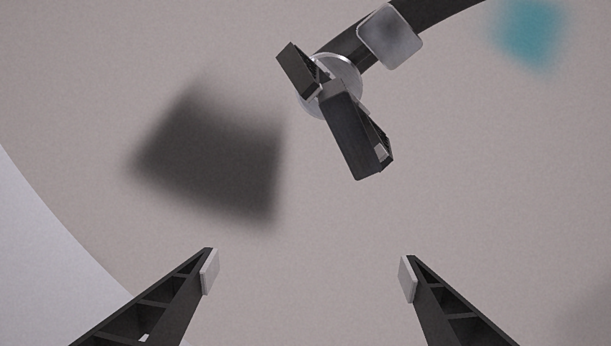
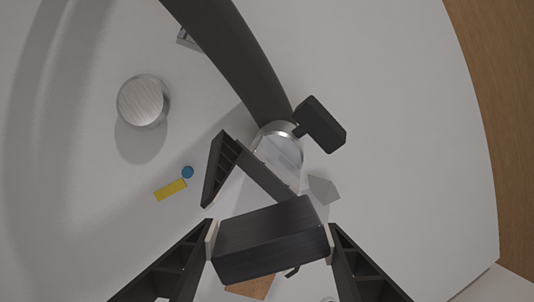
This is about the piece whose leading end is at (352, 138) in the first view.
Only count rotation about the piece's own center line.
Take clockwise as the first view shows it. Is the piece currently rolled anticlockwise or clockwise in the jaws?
clockwise
